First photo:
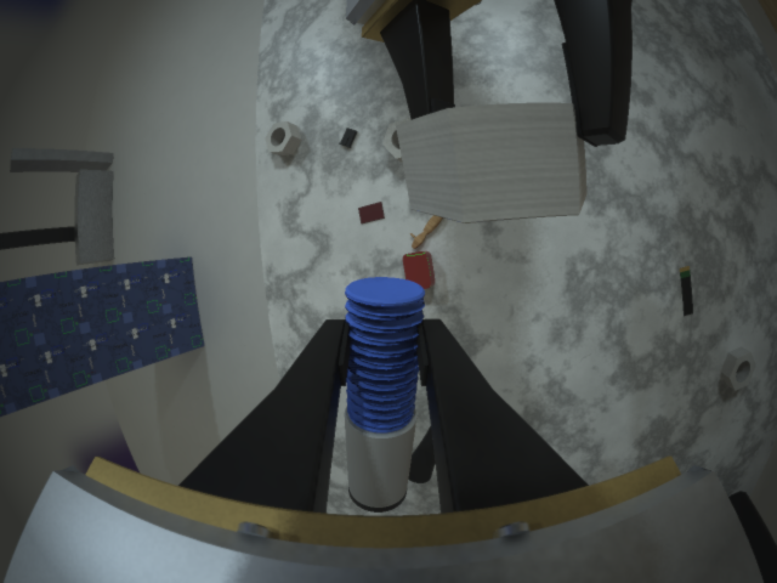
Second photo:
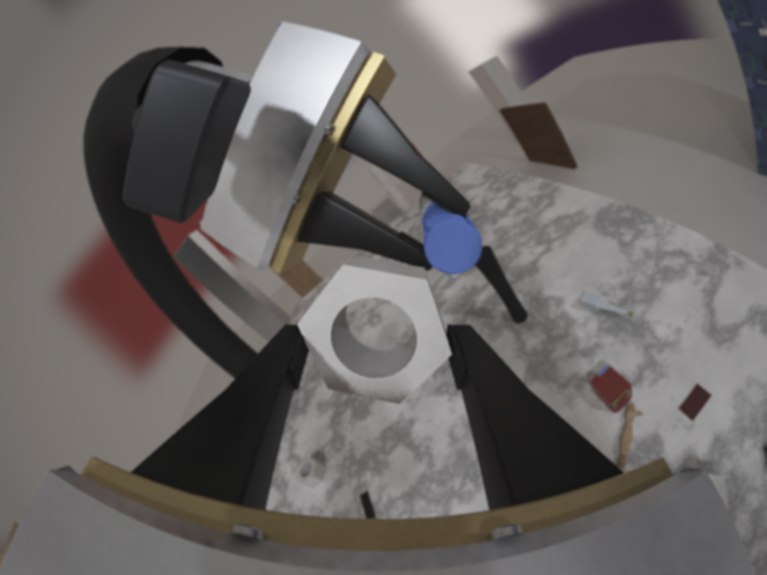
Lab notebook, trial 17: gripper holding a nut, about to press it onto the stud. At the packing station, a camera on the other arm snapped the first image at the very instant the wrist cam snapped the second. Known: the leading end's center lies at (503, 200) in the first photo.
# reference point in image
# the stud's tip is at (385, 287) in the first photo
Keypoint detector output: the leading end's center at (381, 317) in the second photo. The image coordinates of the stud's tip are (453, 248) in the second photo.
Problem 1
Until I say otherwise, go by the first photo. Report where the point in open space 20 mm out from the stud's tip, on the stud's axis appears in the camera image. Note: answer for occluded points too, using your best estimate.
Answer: (387, 217)
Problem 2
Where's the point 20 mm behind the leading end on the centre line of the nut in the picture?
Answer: (493, 115)
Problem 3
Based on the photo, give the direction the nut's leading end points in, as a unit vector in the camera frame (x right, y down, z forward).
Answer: [0.18, 0.88, 0.43]
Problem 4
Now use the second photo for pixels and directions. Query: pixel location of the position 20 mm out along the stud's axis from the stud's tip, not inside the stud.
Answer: (460, 267)
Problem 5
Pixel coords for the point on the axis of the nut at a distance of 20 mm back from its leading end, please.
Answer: (373, 339)
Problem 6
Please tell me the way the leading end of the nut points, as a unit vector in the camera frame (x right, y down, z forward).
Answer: [0.12, -0.23, 0.97]
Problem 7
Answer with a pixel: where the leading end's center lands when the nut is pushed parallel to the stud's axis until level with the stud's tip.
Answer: (388, 282)
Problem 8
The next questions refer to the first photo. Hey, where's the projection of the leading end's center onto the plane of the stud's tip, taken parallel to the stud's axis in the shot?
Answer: (490, 308)
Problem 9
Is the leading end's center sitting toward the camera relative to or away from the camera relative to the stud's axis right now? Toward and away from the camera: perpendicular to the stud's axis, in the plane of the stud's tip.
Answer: toward
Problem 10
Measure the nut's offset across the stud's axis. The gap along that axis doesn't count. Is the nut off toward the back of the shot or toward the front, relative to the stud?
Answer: Toward the front
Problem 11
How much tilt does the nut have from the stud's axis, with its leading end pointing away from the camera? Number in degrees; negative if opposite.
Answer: 9
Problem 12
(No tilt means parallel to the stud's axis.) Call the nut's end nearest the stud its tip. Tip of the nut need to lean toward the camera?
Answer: Yes
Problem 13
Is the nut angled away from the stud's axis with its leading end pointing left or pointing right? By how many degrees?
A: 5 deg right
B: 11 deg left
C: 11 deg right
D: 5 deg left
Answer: C
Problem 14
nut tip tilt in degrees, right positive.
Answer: 11
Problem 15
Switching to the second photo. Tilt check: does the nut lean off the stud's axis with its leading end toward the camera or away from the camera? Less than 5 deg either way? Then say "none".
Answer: away
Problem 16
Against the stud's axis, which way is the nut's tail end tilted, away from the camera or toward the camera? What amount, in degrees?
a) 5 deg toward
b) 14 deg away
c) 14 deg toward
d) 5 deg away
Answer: c
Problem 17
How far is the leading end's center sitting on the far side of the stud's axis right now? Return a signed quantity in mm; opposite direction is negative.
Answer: 14.9
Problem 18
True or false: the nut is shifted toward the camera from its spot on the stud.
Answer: False
